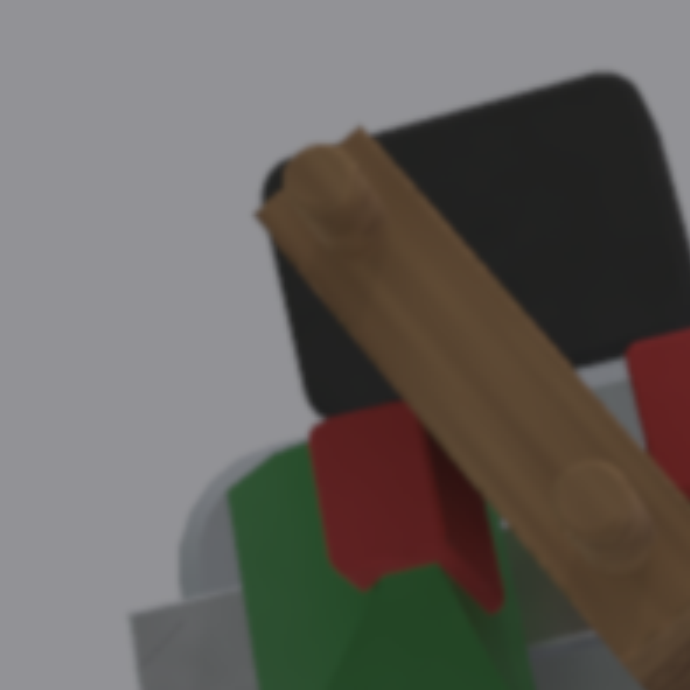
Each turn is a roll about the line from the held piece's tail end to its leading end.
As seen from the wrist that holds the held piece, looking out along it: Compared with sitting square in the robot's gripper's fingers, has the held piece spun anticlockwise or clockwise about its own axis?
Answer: clockwise
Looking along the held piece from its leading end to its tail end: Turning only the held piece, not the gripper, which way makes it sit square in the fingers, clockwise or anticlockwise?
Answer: clockwise
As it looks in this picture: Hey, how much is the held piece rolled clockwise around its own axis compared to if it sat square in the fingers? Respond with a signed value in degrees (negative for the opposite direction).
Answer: -27
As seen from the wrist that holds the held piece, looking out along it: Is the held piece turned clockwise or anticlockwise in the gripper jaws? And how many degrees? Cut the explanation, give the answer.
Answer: clockwise, 27 degrees
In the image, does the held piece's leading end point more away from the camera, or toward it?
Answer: toward
